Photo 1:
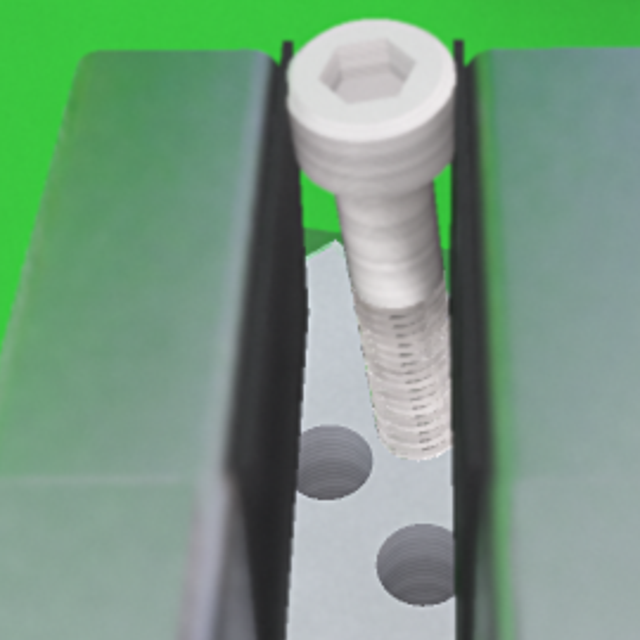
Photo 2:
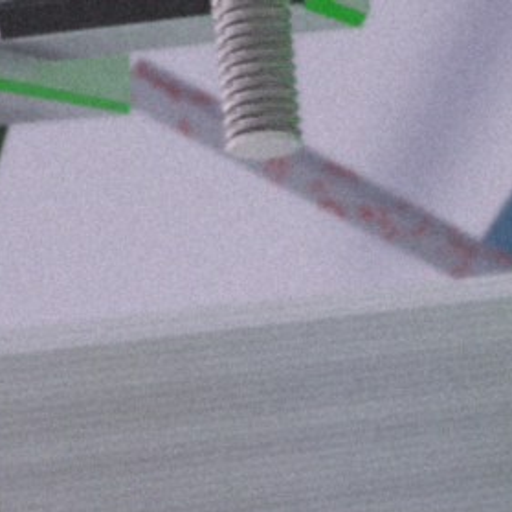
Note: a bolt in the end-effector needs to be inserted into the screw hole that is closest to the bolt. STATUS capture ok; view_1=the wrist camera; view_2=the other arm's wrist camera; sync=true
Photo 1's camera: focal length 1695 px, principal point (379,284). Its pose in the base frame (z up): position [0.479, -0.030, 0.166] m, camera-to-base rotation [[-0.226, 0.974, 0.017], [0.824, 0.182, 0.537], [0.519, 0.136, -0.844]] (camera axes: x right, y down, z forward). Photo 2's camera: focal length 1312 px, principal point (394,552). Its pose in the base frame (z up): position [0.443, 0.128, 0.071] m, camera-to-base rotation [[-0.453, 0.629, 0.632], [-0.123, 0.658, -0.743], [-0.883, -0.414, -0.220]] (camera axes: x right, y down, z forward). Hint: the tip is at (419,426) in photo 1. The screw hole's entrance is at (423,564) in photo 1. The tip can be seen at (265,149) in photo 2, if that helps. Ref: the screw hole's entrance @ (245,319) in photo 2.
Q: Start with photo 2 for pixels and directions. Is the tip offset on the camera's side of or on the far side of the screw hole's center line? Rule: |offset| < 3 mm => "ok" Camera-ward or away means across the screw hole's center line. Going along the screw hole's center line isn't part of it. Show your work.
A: Photo 2: tip at (265,149), screw hole at (245,319)
Photo 1: tip at (419,426), screw hole at (423,564)
Let g be the gap along the axis, d the offset away from photo 2's camera, and s the offset to the right in photo 2
s ≈ 3.2 mm
In photo 2 it looks 12.1 mm out along the axis: 1.0 g - 0.08 d = 12.1
In photo 1 it looks -0.1 mm across the axis (right is positive): -0.84 d - 0.54 s = -0.1
Solving: g = 11.9 mm, d = -1.9 mm
Answer: ok
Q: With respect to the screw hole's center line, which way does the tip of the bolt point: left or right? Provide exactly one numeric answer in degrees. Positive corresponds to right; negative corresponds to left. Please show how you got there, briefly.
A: Tip at (265,149)
10 mm back along its center line: (251,12)
If it were straight, that would be at (246,9)
The difference has a component of 4.9 px right
At about 13.6 px/mm, that's 4.9 / 13.6 = 0.4 mm
Its back end leans asin(0.4 / 10) = 2° that way, so its tip points left
Answer: -2
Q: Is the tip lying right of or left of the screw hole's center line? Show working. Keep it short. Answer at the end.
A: Tip at (265,149), screw hole at (245,319)
Gap along the axis ≈ 12.0 mm
Pushed straight in, it lands at (287,312)
Its miss has a component of 42.2 px right
Scale that way ≈ 13.22 px/mm
Offset = 42.2 / 13.22 = 3.2 mm
Answer: right
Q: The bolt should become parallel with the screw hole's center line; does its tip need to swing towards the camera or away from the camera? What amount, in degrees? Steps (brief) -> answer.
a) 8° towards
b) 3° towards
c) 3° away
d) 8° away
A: Tip at (265,149)
10 mm back along its center line: (251,12)
If it were straight, that would be at (246,9)
The difference has a component of 2.5 px away from the camera
At about 4.28 px/mm, that's 2.5 / 4.28 = 0.6 mm
Its back end leans asin(0.6 / 10) = 3° that way, so its tip points towards the camera
Answer: c
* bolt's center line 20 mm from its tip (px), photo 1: (391,234)
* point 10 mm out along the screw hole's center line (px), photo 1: (421,488)
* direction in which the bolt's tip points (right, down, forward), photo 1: [0.10, 0.64, 0.77]
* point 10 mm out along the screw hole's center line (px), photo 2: (227,186)
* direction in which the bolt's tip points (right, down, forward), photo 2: [0.10, 0.99, 0.04]
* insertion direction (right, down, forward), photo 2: [0.13, 0.99, 0.11]
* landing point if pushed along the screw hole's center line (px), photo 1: (421,519)
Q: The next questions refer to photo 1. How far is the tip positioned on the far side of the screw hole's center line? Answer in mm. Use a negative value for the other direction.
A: 3.7
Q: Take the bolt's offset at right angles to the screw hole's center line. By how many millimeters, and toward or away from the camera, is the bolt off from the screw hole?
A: 3.7 mm away from the camera.
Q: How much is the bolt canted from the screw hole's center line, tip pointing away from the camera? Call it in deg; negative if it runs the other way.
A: 0
